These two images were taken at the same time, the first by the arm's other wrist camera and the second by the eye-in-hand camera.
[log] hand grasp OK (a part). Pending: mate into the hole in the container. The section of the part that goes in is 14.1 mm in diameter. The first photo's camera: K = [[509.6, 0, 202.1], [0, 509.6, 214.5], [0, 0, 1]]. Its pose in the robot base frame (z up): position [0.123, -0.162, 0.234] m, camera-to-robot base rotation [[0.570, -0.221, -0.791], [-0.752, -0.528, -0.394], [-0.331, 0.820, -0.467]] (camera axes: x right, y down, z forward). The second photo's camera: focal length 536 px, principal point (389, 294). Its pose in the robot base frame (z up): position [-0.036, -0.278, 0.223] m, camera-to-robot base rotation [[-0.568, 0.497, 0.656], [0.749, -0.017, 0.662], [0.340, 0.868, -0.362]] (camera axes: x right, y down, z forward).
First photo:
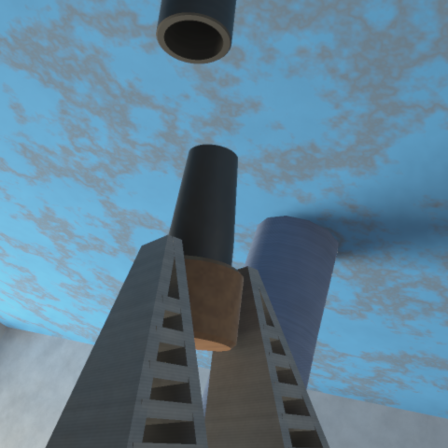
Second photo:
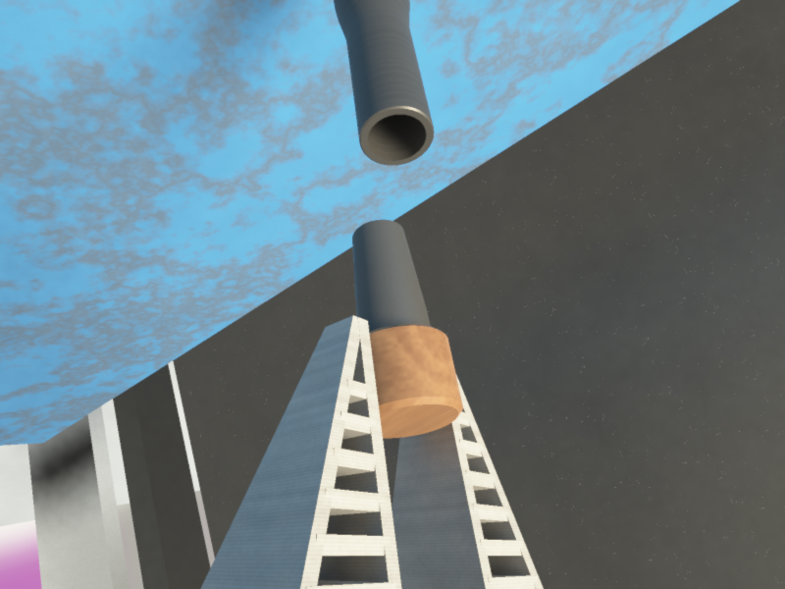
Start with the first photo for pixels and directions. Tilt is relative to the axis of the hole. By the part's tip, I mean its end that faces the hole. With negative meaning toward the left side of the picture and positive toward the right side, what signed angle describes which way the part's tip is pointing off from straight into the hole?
+2°
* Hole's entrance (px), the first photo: (193, 41)
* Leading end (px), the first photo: (213, 157)
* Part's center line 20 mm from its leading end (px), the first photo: (201, 239)
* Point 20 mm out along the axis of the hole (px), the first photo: (183, 110)
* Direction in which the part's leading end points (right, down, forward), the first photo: [0.14, -0.92, 0.36]
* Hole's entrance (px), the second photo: (396, 138)
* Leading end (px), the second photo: (378, 236)
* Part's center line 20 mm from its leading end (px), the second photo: (391, 316)
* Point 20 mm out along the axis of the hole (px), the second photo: (407, 197)
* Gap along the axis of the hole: 31 mm
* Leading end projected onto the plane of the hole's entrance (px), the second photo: (365, 139)
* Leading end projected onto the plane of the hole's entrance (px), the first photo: (225, 45)
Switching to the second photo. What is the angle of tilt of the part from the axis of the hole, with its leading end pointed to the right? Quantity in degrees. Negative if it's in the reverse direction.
-1
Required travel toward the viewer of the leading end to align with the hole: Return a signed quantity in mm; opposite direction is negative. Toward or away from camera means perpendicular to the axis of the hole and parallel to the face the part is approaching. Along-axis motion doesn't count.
-1
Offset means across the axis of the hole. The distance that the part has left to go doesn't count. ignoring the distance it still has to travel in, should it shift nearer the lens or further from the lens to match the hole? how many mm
further from the lens, 1 mm
